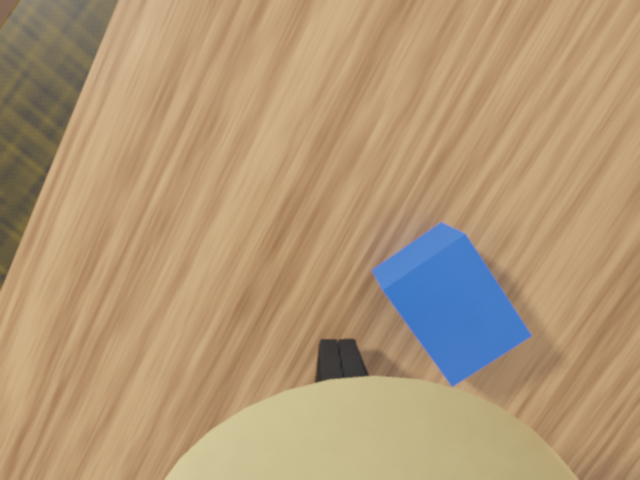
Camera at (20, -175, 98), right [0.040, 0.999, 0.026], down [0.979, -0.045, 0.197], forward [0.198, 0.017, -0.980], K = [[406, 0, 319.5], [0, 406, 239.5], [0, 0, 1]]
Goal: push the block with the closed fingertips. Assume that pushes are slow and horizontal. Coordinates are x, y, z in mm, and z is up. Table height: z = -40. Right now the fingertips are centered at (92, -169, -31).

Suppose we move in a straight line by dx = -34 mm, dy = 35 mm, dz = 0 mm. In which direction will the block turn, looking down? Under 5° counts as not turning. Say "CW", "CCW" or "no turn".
CW
